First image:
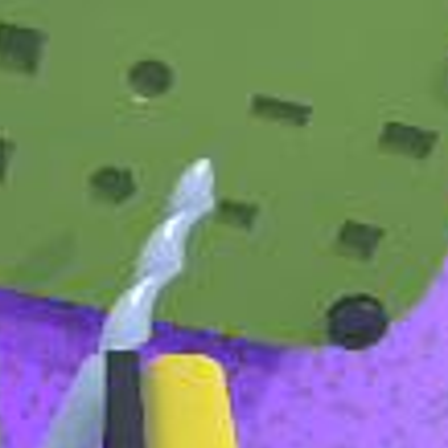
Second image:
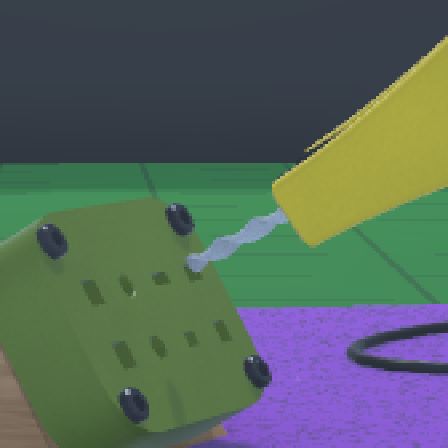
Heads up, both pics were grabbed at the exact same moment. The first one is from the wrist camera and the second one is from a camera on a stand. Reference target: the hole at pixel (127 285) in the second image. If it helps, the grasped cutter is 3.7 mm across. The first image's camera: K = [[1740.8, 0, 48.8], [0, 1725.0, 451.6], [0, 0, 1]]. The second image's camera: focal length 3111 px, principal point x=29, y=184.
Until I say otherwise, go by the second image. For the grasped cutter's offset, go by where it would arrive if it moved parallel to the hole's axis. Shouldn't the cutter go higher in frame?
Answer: Yes

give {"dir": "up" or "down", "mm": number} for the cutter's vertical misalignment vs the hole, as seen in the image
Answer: {"dir": "down", "mm": 2.6}

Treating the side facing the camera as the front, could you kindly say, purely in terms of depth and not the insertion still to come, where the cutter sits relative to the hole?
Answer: Behind it

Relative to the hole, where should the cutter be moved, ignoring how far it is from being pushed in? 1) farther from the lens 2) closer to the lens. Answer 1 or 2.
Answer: 2

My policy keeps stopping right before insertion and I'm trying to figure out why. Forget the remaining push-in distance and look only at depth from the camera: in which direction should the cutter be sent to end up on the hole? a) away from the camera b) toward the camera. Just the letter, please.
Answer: b

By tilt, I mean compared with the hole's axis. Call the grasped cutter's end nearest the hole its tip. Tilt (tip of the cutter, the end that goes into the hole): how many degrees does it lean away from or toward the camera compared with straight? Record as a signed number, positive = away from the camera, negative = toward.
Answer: 19°

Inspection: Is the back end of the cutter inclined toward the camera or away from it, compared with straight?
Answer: The back end is inclined 19° toward the camera.

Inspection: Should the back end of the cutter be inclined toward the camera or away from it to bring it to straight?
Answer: The back end should be inclined 19° away from the camera.
